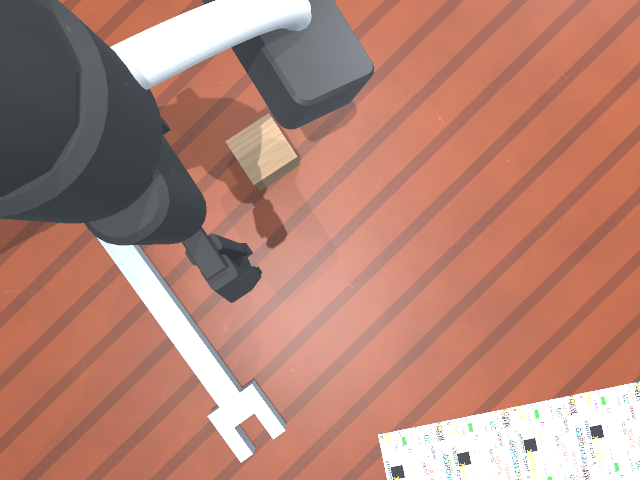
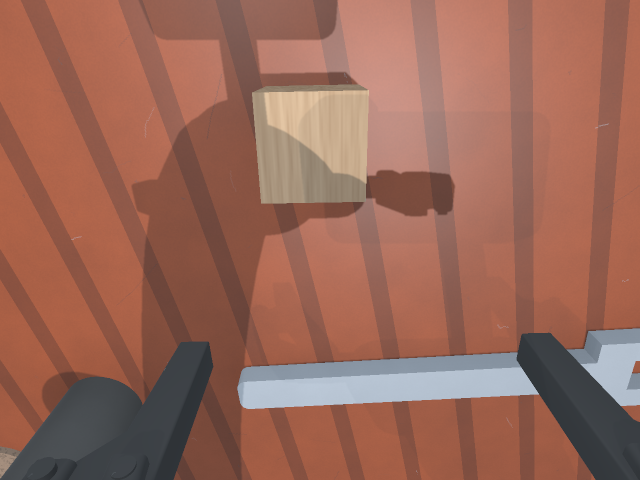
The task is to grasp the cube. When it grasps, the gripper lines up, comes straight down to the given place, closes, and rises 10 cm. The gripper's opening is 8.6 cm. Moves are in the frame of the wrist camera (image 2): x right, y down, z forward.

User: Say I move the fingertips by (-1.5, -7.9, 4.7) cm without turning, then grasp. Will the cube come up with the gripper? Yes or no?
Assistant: Yes
